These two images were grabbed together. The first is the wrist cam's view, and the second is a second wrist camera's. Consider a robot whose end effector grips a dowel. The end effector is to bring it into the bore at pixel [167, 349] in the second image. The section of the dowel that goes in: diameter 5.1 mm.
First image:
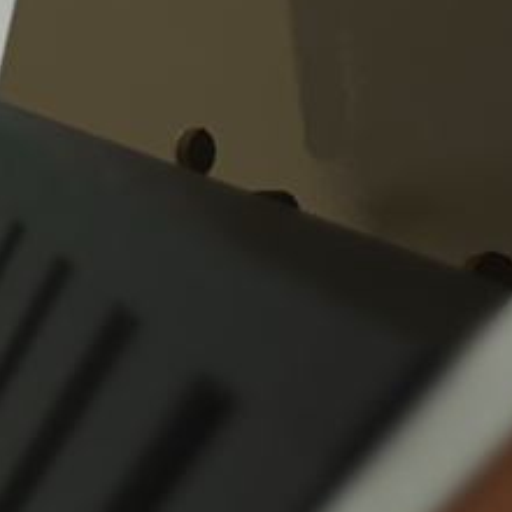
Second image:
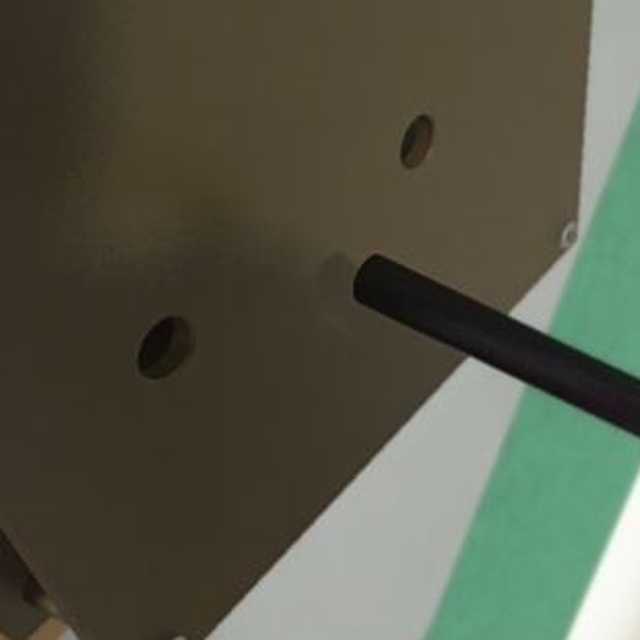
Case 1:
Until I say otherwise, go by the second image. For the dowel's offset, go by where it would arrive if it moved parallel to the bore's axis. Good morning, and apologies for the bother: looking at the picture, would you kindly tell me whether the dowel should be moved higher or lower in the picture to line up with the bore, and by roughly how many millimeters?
Lower, by 14.0 mm
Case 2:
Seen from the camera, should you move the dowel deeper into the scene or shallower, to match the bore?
Shallower
